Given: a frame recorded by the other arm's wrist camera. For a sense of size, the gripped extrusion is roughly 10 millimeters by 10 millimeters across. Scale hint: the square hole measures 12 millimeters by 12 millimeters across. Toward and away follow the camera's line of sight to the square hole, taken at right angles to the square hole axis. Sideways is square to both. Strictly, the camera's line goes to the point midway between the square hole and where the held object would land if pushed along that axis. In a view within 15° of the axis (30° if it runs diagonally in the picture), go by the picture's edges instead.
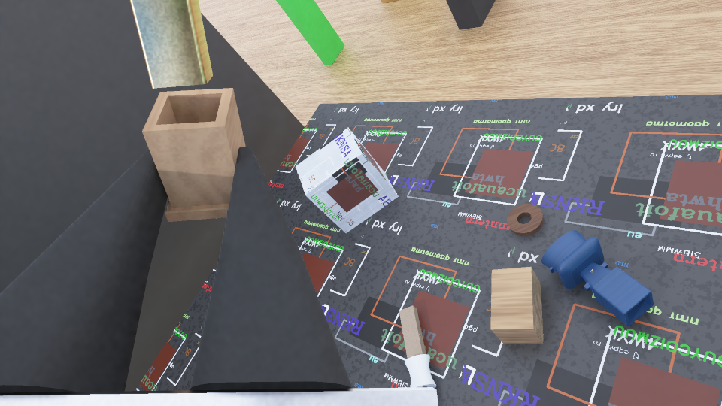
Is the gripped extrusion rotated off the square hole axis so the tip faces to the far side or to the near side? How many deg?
16 degrees to the near side
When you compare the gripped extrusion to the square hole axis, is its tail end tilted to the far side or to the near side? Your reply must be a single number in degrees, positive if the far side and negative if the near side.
+16
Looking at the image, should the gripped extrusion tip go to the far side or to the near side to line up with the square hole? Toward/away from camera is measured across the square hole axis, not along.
far side
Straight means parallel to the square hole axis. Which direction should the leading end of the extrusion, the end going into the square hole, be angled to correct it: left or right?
right
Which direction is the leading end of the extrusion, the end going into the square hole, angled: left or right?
left
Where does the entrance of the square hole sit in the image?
(190, 108)
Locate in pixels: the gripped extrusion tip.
(184, 81)
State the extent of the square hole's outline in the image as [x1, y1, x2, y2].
[155, 93, 222, 124]
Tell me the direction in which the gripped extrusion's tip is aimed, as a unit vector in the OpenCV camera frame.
[0.05, 0.89, 0.44]
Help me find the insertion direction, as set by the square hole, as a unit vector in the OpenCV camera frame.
[0.00, 0.74, 0.68]
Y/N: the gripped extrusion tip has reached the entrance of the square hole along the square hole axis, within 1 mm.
no
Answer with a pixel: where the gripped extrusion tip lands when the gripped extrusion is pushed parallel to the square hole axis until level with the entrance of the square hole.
(195, 118)
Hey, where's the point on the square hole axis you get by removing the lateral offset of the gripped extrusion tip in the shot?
(179, 71)
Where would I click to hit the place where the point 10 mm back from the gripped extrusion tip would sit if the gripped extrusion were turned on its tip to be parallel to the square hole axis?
(168, 30)
